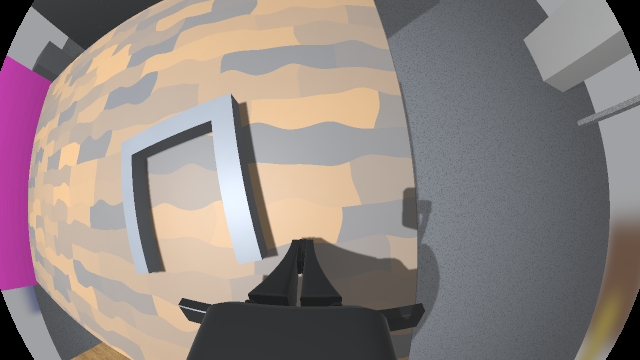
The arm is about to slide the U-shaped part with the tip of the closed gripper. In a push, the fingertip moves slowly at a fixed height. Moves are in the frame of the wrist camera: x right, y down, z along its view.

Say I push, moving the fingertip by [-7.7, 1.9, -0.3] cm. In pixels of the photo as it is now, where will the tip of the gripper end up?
[204, 263]

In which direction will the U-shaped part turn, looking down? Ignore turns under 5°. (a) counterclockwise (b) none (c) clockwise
c
